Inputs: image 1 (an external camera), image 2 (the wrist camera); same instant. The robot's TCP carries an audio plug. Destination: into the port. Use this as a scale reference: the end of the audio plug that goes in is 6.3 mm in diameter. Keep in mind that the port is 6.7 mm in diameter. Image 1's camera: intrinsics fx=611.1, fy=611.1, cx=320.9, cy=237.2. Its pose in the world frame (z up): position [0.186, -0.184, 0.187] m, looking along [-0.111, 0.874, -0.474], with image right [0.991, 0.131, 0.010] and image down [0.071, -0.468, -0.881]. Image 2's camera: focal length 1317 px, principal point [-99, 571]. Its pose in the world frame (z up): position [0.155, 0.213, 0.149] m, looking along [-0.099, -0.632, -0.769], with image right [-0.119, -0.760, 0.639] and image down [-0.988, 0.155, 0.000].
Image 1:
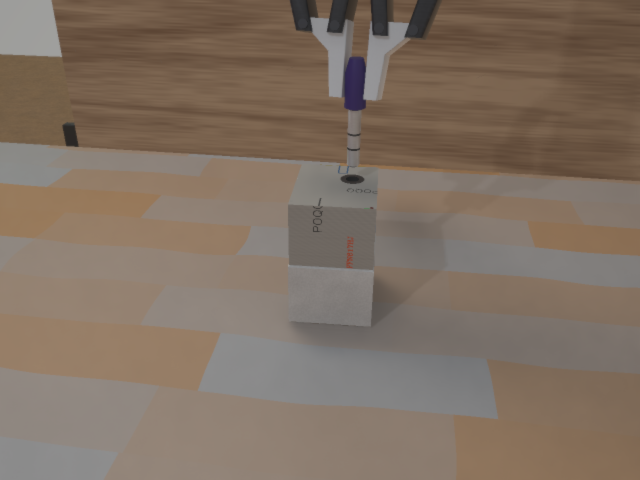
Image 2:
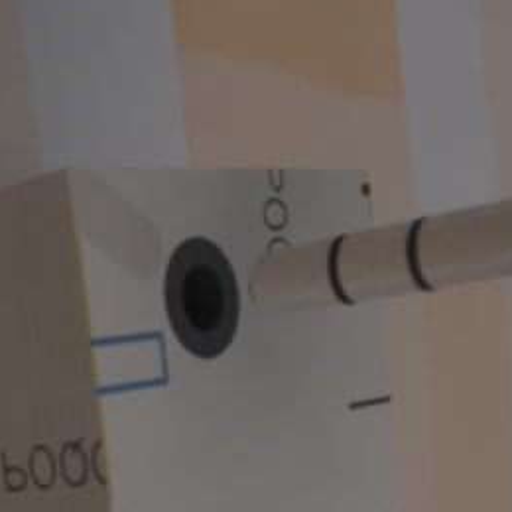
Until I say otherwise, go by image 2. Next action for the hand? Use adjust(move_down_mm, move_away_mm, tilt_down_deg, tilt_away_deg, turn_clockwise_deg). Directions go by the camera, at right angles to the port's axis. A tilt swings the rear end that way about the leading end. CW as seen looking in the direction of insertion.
adjust(0.0, 0.2, 0, -1, 0)
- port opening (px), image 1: [352, 179]
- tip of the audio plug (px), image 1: [353, 165]
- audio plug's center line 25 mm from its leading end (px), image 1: [354, 117]
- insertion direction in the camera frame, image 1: [-0.01, 0.88, 0.47]
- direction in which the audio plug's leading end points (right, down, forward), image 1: [-0.01, 0.88, 0.48]
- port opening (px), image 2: [202, 298]
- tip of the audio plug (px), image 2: [262, 286]
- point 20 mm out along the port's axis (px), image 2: [385, 262]
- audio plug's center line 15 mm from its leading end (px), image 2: [408, 257]
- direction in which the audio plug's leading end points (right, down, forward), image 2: [-0.65, 0.00, 0.76]
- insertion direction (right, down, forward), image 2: [-0.64, 0.00, 0.77]
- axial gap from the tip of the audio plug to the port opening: 7 mm
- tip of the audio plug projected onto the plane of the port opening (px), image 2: [201, 297]
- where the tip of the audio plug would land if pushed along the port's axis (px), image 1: [352, 179]

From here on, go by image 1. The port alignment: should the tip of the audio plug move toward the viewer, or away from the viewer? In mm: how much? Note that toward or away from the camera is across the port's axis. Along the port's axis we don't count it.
0 mm

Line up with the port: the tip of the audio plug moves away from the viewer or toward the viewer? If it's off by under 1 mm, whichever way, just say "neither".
neither
